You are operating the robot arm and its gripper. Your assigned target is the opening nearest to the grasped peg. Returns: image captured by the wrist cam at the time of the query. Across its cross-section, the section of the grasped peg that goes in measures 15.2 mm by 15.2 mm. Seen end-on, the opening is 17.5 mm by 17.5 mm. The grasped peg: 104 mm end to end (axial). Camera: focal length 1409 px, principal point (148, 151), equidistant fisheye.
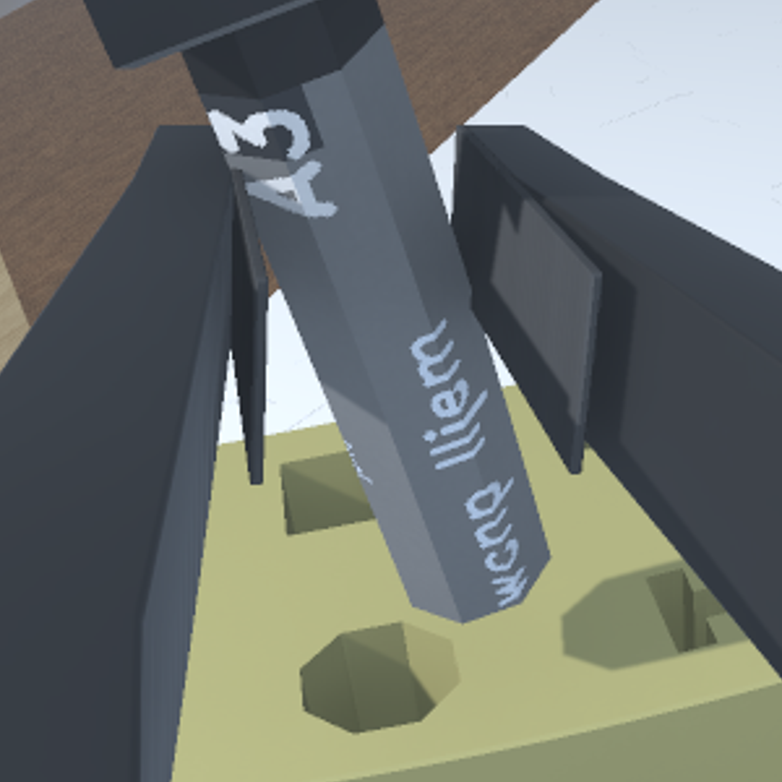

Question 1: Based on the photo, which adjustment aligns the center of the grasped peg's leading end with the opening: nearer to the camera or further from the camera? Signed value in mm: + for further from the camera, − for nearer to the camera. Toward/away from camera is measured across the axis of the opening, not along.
1
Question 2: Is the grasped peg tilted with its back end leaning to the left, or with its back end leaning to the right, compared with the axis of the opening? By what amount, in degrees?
left, 7.8°
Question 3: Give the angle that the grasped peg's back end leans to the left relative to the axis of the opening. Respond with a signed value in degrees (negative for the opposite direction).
7.8
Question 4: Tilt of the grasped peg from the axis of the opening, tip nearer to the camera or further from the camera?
further
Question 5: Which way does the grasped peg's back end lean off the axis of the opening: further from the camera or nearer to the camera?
nearer
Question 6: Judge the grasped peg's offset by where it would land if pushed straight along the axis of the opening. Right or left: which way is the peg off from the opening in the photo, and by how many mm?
Right, 12 mm
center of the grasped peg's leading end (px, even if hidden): (475, 564)
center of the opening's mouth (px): (379, 675)
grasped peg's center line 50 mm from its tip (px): (340, 189)
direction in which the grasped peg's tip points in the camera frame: [0.36, 0.80, 0.48]
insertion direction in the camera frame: [0.23, 0.92, 0.32]
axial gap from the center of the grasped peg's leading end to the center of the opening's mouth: 14 mm
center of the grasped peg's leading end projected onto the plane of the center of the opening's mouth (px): (489, 663)
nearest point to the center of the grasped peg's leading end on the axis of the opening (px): (360, 578)
